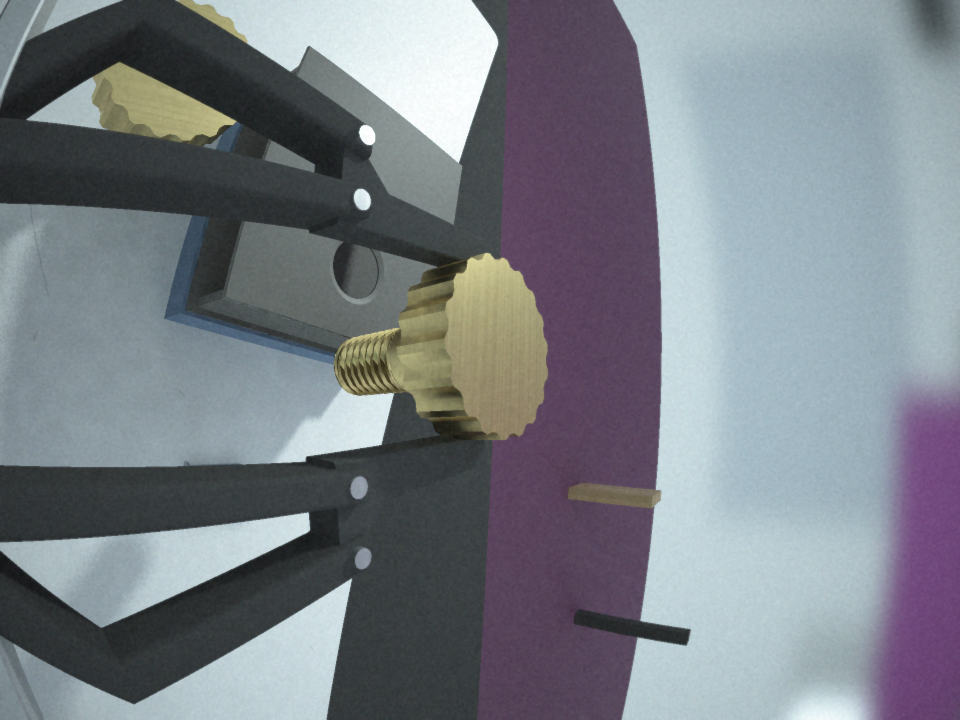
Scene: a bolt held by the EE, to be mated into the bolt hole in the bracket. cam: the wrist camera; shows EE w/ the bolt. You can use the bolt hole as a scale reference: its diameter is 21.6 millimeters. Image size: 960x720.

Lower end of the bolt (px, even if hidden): (355, 366)
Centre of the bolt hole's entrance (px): (358, 268)
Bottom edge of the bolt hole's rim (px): (361, 298)
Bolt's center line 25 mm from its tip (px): (407, 359)
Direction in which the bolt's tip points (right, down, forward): [-0.81, 0.08, 0.58]
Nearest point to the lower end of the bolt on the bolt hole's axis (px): (361, 267)
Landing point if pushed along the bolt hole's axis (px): (351, 367)
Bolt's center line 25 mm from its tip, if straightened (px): (409, 366)
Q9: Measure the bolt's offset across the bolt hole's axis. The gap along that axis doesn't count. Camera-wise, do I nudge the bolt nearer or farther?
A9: farther
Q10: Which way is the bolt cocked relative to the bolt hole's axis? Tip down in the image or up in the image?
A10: Down
